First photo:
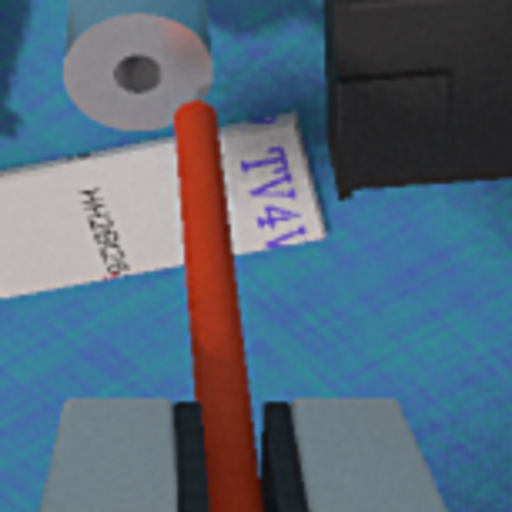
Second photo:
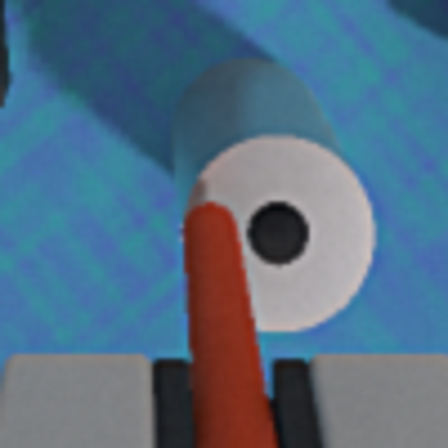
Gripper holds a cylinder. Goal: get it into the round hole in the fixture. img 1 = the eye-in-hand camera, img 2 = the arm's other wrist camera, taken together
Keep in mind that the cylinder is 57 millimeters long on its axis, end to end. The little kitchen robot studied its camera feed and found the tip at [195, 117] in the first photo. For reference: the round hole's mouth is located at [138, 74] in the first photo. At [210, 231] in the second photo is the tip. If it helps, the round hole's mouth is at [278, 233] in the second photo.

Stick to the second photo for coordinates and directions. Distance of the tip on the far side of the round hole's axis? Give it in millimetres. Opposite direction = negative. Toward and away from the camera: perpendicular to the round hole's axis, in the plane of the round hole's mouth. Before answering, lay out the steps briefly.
The second photo: tip at [210, 231], round hole at [278, 233]
The first photo: tip at [195, 117], round hole at [138, 74]
Let g be the gap along the axis, d the offset away from the second photo's camera, and s the offset to the right in the second photo
s ≈ -5.4 mm
In the second photo it looks -1.7 mm out along the axis: 0.31 g + 0.95 d + 0.06 s = -1.7
In the first photo it looks 4.5 mm out along the axis: 0.64 g - 0.75 d + 0.18 s = 4.5
Solving: g = 5.0 mm, d = -3.1 mm
Answer: -3.1

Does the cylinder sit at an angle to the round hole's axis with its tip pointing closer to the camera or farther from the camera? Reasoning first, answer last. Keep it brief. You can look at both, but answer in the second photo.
If it were straight, the cylinder would be seen about 17° from end-on
It's seen about 16° from end-on
Its back end leans 17 - 16 = 1° closer to the camera, so its tip points farther from the camera
Answer: Farther
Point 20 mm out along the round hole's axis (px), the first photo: [139, 214]
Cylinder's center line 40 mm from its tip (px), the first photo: [231, 486]
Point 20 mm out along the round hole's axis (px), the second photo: [305, 321]
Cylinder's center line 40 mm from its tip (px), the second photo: [234, 434]
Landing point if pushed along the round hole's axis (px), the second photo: [207, 212]
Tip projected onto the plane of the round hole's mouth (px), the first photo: [193, 86]
